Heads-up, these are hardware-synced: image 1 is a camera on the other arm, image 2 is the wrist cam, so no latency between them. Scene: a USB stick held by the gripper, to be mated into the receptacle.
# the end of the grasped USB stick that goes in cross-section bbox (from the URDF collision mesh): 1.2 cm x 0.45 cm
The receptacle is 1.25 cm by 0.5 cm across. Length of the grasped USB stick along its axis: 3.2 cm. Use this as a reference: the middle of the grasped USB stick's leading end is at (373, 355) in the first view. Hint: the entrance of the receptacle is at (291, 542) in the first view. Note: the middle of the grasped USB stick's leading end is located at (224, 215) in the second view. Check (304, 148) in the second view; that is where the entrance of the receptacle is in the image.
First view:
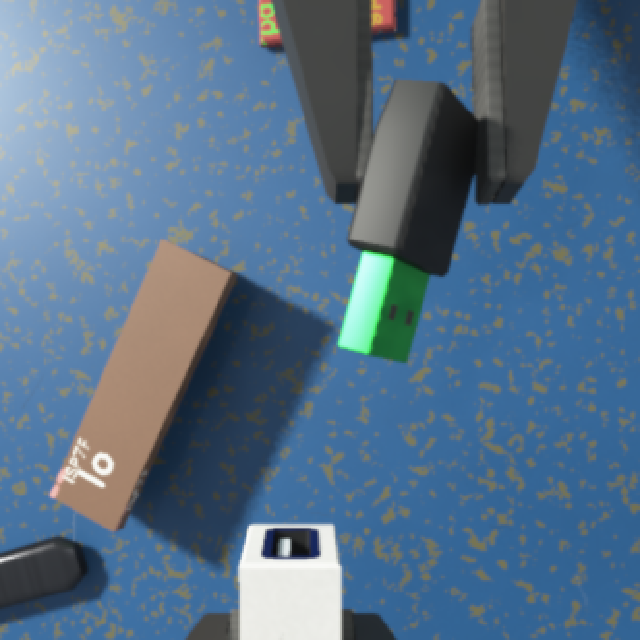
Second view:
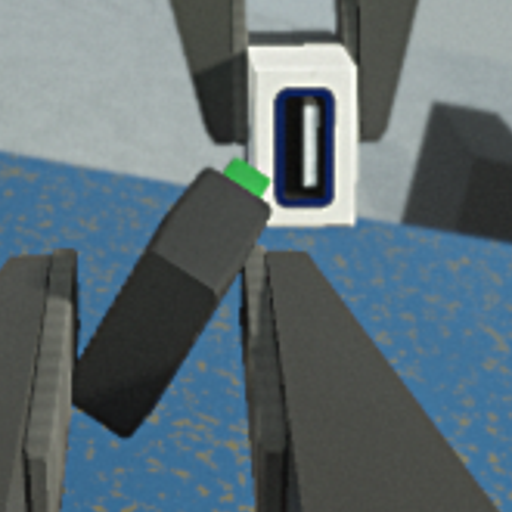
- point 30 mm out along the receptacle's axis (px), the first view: (291, 308)
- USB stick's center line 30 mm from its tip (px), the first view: (436, 117)
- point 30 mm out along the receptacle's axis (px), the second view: (335, 233)
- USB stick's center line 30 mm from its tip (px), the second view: (143, 337)
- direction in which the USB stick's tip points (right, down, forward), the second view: [0.21, -0.13, 0.97]
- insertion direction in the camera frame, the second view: [-0.04, -0.13, 0.99]
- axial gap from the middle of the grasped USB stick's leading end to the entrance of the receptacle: 24.1 mm
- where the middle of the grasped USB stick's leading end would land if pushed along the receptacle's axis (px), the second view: (216, 149)
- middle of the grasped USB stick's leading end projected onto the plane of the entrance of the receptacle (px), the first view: (372, 542)

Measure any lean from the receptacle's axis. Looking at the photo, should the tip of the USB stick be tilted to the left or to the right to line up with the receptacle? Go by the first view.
To the right.

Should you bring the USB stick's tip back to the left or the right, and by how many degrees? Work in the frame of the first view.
The right, 14°

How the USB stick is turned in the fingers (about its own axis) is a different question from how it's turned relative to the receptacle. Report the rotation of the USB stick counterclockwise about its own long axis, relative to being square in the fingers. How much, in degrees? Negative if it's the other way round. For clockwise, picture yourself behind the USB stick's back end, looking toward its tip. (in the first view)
-30

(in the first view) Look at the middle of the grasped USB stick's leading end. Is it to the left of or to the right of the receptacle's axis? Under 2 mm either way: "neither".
right

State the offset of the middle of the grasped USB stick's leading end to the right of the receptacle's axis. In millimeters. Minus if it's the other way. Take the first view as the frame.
10.5

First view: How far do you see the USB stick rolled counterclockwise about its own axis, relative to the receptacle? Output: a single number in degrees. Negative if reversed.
-30

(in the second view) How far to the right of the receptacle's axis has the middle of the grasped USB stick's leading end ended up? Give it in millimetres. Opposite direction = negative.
-10.2

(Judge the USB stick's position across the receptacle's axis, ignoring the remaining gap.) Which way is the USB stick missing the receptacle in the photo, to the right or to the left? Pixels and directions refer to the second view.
It's missing it to the left.
